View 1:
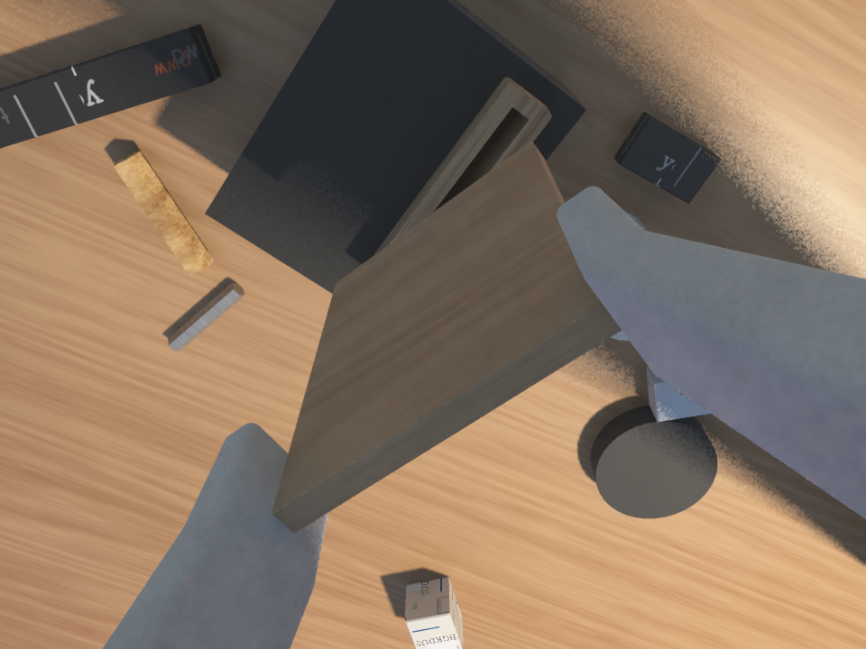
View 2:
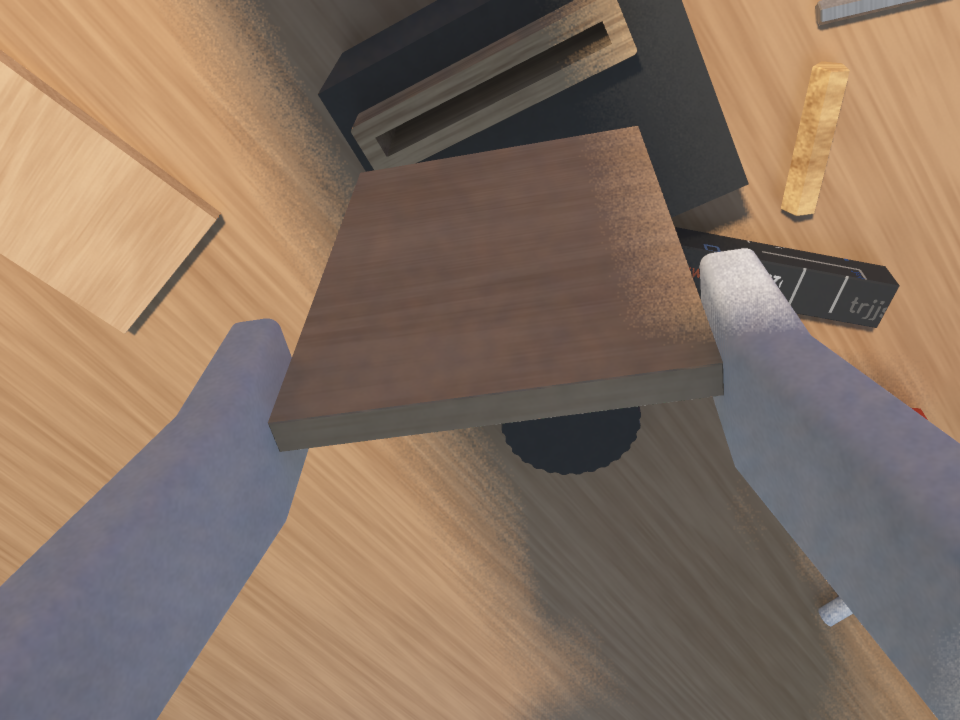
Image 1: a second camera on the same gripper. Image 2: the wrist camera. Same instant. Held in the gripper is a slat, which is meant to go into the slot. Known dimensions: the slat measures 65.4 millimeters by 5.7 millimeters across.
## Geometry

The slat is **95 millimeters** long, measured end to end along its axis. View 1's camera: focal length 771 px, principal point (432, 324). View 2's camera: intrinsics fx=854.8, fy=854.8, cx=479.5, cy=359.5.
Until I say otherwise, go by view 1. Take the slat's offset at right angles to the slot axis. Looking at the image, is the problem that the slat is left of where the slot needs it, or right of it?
It's left of it.
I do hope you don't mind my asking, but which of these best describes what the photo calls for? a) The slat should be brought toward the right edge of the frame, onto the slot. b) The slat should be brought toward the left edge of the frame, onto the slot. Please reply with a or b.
a
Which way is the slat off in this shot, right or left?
It's off to the left.
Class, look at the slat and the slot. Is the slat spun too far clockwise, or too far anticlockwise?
clockwise
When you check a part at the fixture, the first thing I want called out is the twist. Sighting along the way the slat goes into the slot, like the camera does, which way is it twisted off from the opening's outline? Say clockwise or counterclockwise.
clockwise
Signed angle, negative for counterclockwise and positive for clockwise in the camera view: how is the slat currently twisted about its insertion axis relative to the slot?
17°
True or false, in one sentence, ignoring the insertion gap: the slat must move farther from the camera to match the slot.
True, it must move farther from the camera.
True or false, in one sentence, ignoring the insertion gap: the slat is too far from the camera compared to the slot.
False, it is not too far from the camera.
